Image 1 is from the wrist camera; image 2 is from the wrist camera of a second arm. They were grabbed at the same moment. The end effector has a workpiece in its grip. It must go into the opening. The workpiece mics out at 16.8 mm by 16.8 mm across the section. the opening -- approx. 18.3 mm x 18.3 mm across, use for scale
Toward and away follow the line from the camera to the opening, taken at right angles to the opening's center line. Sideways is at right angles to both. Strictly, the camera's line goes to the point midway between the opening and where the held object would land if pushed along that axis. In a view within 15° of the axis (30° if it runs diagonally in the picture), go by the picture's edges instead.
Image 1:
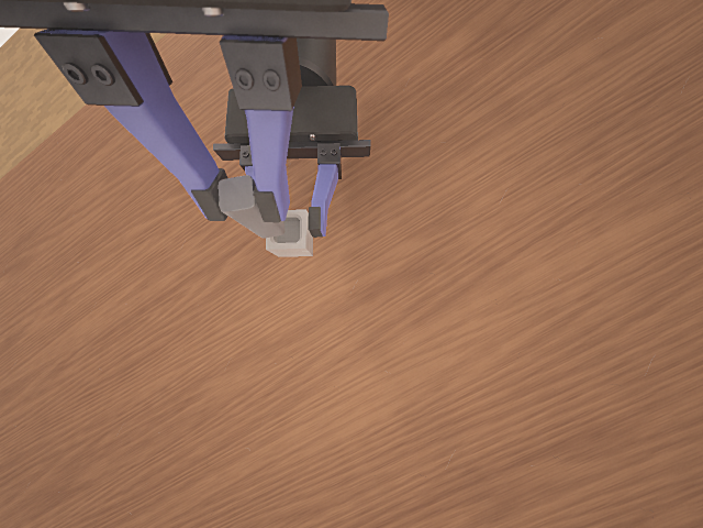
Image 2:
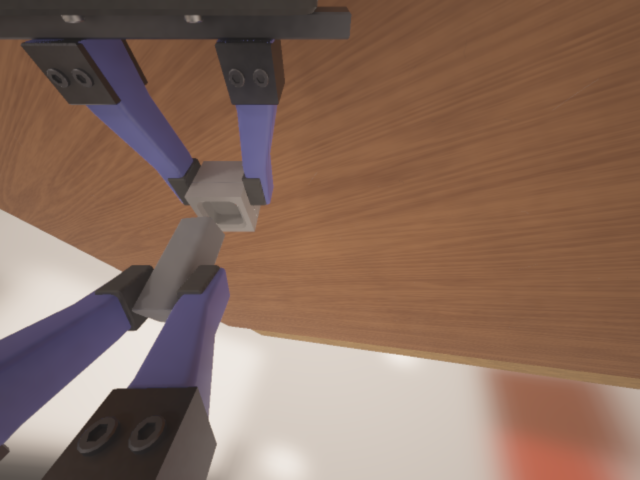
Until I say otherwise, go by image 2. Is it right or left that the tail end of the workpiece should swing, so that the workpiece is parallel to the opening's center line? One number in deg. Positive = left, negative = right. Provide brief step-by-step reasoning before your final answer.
Tip at [204, 227]
30 mm back along its center line: [180, 281]
If it were straight, that would be at [182, 281]
The difference has a component of 2.3 px left
At about 2.63 px/mm, that's 2.3 / 2.63 = 0.9 mm
Its tail end leans asin(0.9 / 30) = 2° that way, so its tip points right
Final answer: -2

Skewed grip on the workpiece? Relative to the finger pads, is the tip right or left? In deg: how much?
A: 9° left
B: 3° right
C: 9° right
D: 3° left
B

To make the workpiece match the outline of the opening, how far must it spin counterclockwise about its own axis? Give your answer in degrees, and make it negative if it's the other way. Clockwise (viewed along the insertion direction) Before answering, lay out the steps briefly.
Across its tip, its midline runs from [189, 229] to [219, 226]
Matched to the opening, that would run from [188, 227] to [220, 228]
So it's rolled about 8° counterclockwise
Final answer: -8

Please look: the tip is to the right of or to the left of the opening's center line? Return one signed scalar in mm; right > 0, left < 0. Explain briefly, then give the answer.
Tip at [204, 227], opening at [222, 216]
Gap along the axis ≈ 8.8 mm
Pushed straight in, it lands at [209, 215]
Its miss has a component of 13.0 px left
Scale that way ≈ 2.05 px/mm
Offset = 13.0 / 2.05 = 6.3 mm
Final answer: -6.3

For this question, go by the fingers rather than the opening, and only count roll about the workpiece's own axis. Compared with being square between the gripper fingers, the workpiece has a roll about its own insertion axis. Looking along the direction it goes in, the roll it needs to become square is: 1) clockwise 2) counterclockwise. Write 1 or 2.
1

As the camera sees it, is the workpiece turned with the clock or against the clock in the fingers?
against
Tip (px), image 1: [271, 224]
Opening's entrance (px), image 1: [286, 229]
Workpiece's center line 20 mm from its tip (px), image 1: [258, 213]
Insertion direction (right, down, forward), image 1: [0.01, 0.15, 0.99]
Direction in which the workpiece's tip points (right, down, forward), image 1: [0.03, 0.16, 0.99]
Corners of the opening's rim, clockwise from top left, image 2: [198, 203], [234, 203], [244, 226], [212, 226]
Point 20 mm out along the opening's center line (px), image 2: [212, 246]
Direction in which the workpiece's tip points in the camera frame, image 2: [0.03, -0.80, 0.59]
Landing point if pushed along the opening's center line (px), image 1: [275, 228]
